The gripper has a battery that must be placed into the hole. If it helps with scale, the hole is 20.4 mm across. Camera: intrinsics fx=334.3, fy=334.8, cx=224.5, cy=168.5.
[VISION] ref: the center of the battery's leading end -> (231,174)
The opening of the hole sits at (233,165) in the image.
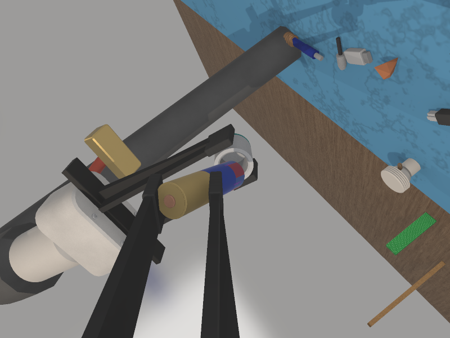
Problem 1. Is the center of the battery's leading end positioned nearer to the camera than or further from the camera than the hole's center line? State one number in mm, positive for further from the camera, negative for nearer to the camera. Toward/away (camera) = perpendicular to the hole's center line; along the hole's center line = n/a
-6

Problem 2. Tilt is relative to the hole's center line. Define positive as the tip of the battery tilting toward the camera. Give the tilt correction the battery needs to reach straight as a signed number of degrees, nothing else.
20

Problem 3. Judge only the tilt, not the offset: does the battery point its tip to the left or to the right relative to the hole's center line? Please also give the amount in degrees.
Right, 27 degrees

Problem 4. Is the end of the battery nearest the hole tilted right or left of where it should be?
right

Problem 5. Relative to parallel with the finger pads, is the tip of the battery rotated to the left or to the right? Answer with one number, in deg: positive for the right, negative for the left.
27
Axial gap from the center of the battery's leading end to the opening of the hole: 22 mm
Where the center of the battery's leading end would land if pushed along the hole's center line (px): (231,158)
